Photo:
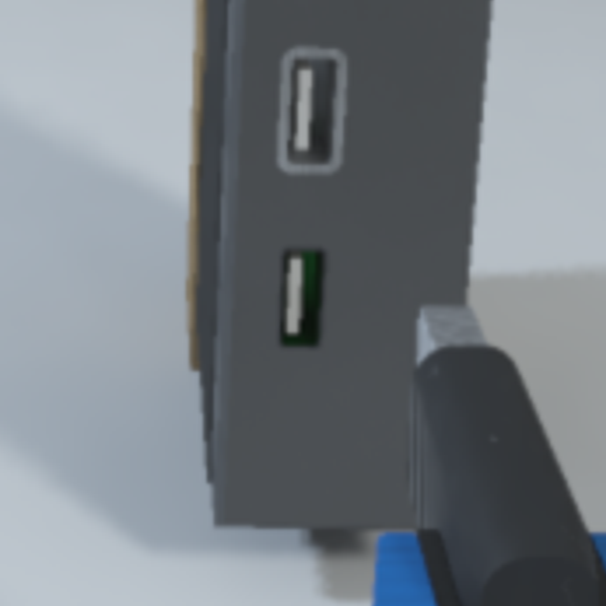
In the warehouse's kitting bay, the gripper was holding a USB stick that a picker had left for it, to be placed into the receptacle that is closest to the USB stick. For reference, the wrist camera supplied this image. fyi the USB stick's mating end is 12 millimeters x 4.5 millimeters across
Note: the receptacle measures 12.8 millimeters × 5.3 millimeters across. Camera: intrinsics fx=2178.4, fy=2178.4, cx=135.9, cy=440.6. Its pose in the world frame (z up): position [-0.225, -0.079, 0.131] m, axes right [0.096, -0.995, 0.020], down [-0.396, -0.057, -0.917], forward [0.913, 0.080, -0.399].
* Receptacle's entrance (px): (312, 111)
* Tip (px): (443, 372)
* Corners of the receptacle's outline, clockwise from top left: (292, 57), (337, 58), (331, 164), (286, 164)
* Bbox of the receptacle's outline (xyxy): [286, 57, 337, 164]
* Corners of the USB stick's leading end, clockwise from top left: (419, 305), (473, 305), (466, 436), (413, 437)
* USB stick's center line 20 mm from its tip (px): (476, 469)
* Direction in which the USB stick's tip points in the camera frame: [0.00, -0.40, 0.92]
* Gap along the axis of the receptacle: 77.4 mm
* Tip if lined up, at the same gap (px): (377, 350)
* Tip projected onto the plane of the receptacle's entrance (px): (359, 128)
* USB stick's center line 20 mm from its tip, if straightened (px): (476, 469)
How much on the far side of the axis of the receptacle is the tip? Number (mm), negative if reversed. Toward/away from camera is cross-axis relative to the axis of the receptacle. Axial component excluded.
+3.7
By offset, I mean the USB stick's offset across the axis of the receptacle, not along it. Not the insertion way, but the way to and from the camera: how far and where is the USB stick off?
3.7 mm too far from the camera
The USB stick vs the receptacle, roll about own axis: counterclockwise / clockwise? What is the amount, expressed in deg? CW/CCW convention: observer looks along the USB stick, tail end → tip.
1.6° counterclockwise
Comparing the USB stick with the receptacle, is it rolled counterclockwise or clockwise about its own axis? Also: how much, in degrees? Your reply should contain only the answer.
1.6° counterclockwise
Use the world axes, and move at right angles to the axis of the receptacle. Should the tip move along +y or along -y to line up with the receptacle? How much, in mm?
5.6 mm +y
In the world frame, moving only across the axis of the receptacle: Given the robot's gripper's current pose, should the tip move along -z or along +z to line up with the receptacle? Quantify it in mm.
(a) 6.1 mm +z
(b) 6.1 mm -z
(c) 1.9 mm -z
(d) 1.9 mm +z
d
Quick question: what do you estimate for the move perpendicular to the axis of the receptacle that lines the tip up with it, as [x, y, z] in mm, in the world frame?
[-0.5, 5.6, 1.9]
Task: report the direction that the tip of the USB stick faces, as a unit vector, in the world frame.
[1.00, 0.09, 0.00]
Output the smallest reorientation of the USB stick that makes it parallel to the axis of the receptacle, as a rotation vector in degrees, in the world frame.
[0, 0, 0]
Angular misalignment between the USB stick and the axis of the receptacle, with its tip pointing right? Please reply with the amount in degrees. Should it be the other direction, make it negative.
0.0
